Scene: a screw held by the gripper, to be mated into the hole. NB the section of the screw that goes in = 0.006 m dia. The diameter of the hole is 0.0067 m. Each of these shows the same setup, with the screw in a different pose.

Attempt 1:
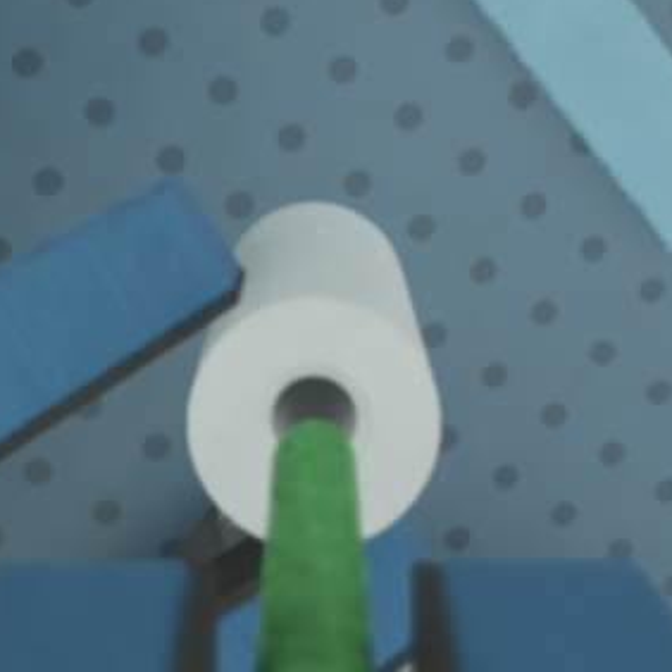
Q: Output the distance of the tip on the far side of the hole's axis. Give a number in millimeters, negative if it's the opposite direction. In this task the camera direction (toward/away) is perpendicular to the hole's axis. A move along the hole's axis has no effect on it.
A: 0
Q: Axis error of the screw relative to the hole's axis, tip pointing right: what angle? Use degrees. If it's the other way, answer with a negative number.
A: 0

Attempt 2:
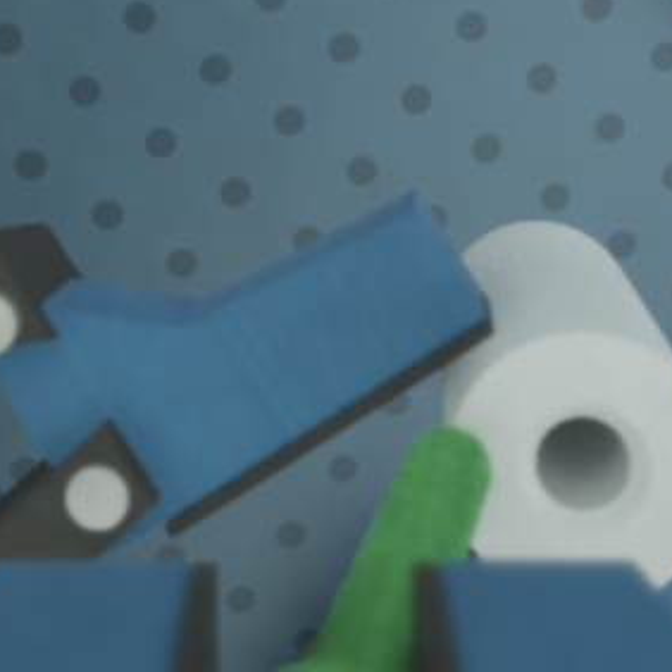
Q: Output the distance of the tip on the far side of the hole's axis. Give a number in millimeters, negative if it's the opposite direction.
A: -2
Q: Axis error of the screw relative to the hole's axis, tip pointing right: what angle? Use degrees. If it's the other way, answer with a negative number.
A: 8

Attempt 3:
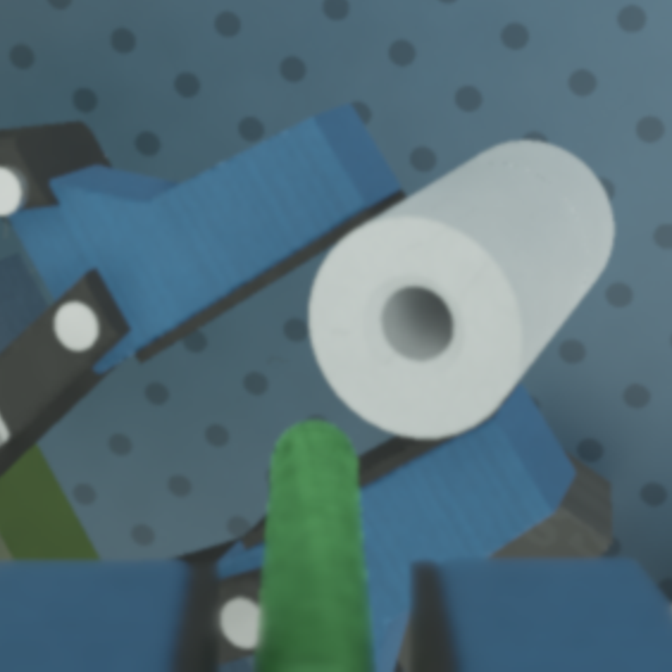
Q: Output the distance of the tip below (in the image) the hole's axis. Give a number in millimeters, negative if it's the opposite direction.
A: 3
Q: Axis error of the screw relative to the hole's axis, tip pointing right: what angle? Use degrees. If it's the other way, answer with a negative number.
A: -21

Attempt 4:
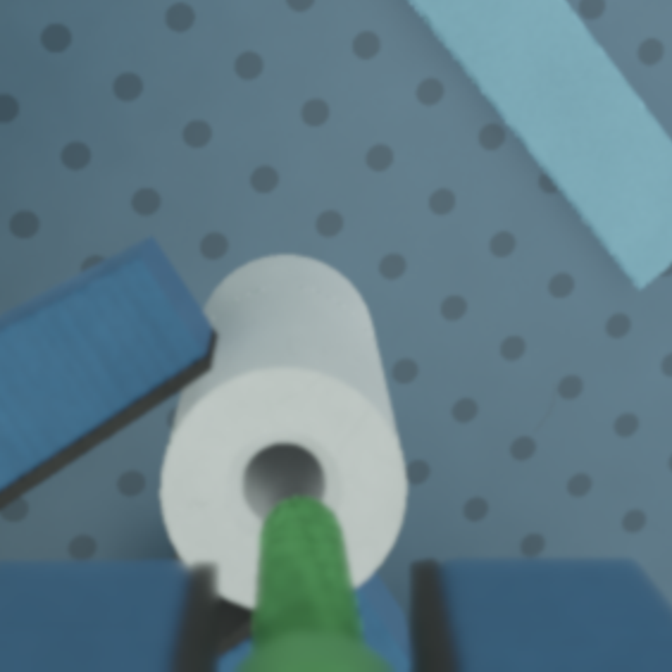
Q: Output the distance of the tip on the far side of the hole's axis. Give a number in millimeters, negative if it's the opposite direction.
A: -1
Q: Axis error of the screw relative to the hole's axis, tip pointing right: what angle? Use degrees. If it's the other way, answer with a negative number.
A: 0
